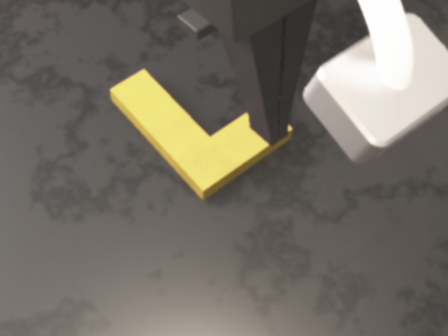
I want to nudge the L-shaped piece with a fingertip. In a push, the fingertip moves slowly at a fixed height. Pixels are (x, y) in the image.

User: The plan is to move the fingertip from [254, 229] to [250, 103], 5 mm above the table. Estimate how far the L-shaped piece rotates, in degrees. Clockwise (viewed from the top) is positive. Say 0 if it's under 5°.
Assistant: -37
